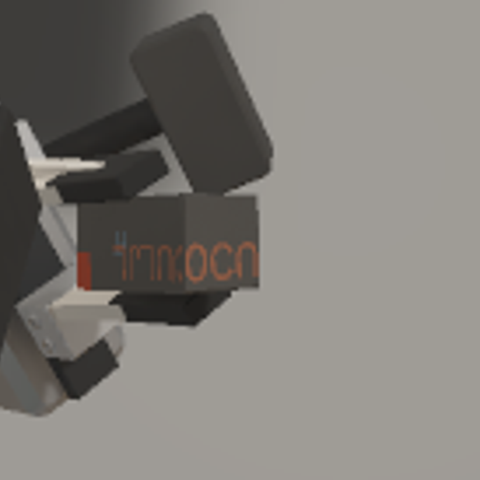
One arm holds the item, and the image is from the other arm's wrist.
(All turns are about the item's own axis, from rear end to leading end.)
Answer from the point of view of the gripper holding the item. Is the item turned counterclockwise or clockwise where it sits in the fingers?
Counterclockwise
